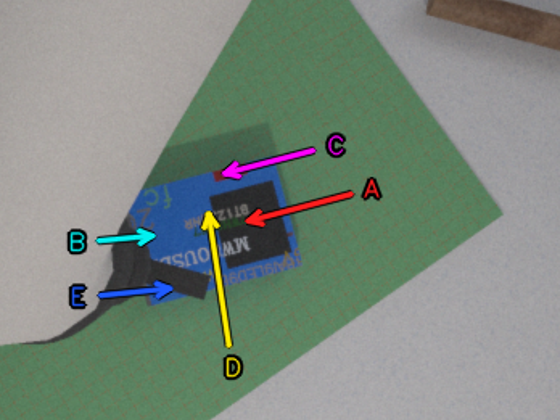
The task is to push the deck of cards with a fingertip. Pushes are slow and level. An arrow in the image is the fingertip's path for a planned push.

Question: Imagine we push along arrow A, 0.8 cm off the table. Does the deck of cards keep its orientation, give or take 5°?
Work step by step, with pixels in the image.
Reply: The push goes from (351, 194) to (248, 221).
In the image, it goes mostly left.
The center of mass is at (211, 230).
The push's line passes through the center of mass.
Pushing left, through the center of mass, slides it with almost no turn.
Answer: Yes
